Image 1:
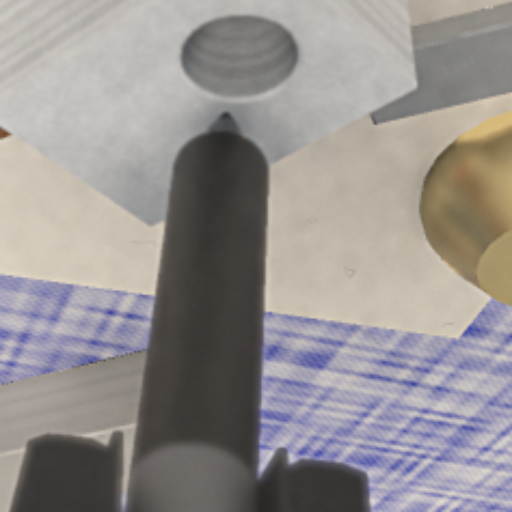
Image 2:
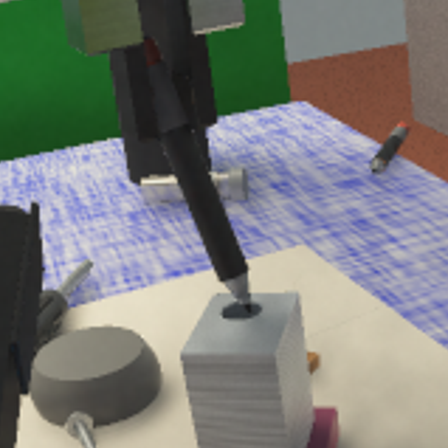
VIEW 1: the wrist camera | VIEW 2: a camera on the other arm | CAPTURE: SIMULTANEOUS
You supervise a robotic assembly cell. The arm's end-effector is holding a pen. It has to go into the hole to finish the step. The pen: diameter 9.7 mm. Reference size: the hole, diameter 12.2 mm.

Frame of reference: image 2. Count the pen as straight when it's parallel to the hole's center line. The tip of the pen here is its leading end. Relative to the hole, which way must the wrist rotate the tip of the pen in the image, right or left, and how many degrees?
Left, 14 degrees
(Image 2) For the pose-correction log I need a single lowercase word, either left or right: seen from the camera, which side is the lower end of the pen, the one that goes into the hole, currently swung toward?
right
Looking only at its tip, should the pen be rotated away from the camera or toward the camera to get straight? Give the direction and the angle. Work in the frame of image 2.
Away from the camera, 15°
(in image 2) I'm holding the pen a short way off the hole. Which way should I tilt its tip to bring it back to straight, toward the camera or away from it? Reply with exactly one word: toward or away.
away
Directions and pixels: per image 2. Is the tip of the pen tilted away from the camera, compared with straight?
No
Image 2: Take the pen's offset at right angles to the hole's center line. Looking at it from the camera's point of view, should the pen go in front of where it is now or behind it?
behind
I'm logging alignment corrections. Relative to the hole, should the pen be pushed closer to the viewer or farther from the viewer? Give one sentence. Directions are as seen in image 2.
It should be pushed farther from the viewer.
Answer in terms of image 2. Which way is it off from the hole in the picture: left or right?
Right
